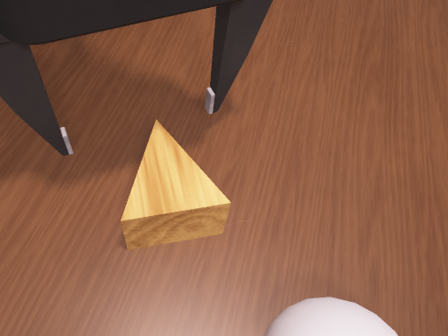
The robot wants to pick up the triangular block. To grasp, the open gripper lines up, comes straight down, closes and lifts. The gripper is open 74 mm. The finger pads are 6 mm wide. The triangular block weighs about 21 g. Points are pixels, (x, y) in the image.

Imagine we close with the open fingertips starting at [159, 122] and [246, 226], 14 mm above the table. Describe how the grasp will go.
The fingers miss it, and close on air.
